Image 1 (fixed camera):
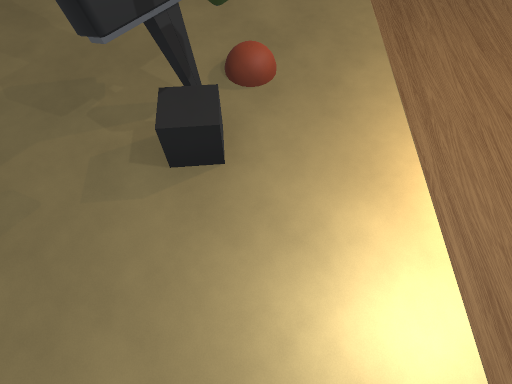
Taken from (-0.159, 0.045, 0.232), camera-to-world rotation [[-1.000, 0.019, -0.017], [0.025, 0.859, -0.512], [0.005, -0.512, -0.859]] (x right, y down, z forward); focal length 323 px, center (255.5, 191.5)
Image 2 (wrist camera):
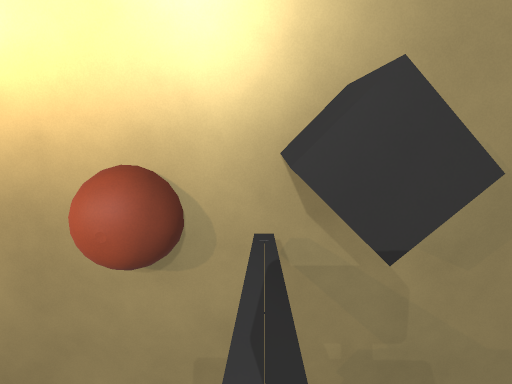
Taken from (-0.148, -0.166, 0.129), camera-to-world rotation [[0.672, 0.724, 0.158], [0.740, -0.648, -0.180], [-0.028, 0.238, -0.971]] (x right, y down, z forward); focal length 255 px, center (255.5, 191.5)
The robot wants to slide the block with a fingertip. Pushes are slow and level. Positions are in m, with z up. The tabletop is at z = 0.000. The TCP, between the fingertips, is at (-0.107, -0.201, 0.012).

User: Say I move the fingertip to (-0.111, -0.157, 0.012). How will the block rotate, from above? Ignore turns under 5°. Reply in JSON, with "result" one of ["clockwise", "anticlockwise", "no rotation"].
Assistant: {"result": "no rotation"}

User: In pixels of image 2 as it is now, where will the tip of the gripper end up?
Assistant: (330, 178)
